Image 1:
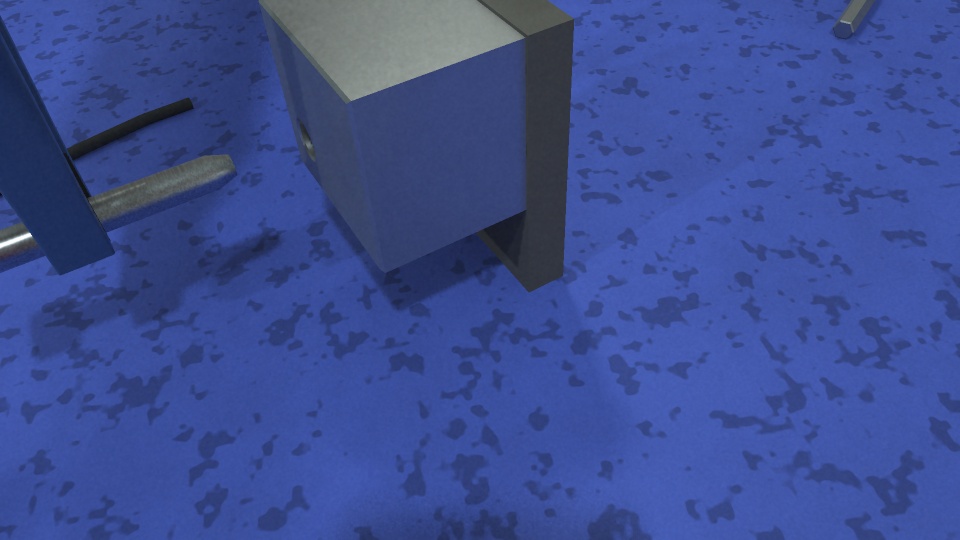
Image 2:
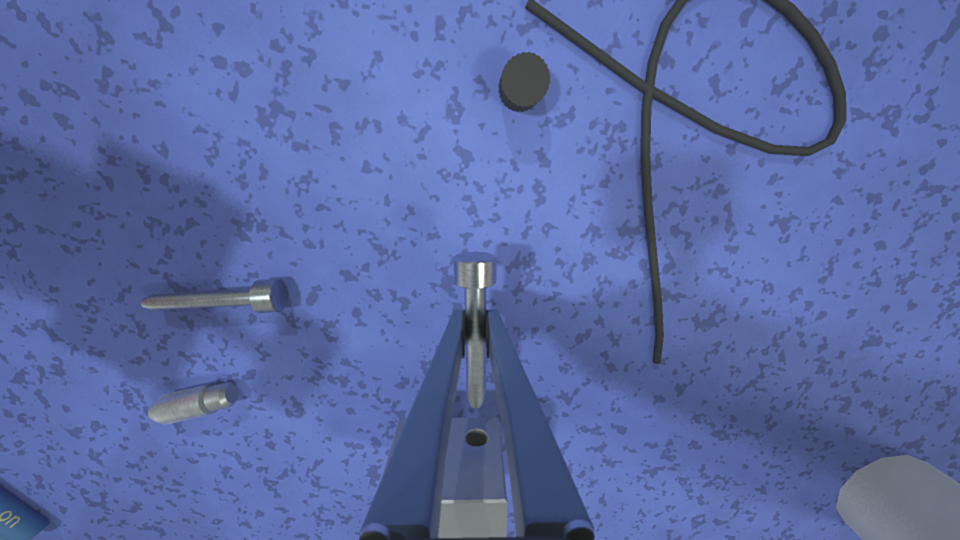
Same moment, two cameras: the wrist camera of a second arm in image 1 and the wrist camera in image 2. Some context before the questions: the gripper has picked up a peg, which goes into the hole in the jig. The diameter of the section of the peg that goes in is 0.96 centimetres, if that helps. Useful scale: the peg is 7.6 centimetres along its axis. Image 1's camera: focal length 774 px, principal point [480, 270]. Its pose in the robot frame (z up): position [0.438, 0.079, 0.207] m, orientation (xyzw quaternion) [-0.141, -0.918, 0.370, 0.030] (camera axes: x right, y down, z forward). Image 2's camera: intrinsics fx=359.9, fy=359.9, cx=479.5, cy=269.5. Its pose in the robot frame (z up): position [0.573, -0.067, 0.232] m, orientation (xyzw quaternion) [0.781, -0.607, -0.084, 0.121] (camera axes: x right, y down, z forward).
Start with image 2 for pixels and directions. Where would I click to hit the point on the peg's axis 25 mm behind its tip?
[475, 359]

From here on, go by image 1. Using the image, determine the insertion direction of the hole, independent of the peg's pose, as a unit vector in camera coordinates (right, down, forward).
[0.86, -0.40, 0.32]

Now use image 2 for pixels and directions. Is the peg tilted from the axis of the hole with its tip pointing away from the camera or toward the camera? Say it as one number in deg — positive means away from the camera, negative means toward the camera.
0.0

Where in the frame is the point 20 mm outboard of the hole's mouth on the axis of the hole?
[476, 404]

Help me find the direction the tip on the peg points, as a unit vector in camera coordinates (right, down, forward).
[0.00, 0.96, 0.29]

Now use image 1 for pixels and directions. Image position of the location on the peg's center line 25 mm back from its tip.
[138, 199]

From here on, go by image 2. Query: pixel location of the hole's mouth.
[476, 437]

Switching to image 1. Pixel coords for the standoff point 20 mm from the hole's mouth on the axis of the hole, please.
[236, 166]

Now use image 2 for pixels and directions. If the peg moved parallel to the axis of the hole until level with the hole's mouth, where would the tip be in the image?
[476, 438]

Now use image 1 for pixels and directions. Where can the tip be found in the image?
[232, 164]

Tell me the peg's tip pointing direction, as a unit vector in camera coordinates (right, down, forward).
[0.86, -0.40, 0.32]

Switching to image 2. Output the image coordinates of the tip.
[476, 404]

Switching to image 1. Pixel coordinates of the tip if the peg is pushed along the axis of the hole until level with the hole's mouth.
[305, 137]

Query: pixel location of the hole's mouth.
[306, 140]

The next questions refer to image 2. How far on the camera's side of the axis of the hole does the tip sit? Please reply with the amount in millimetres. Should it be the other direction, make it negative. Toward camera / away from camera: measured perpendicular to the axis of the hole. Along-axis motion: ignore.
1
